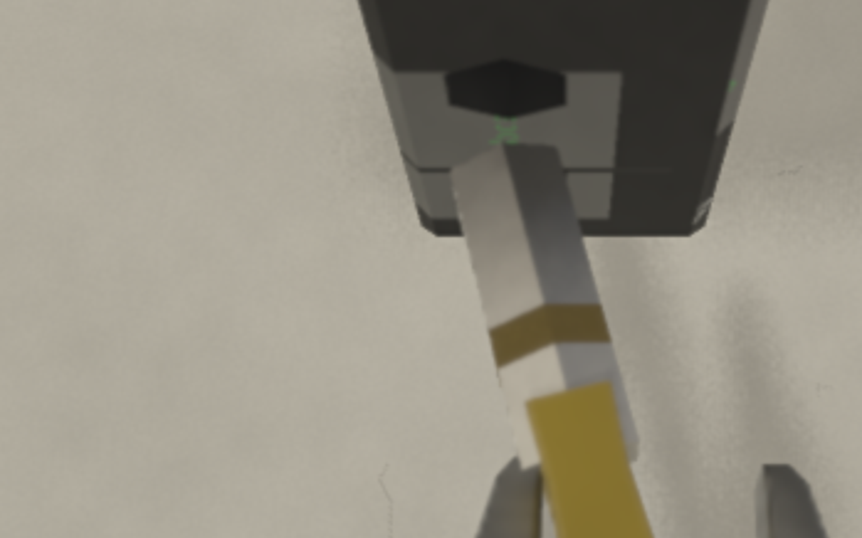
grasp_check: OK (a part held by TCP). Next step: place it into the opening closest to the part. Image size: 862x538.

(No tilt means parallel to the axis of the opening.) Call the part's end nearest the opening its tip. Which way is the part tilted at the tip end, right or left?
Left
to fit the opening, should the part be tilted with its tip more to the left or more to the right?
right
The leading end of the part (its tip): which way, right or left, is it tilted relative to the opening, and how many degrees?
Left, 14°
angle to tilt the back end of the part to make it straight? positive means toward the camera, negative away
-6°
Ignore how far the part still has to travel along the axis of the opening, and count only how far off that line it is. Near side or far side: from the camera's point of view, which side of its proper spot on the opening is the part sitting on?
Near side
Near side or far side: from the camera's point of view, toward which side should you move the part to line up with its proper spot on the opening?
Far side
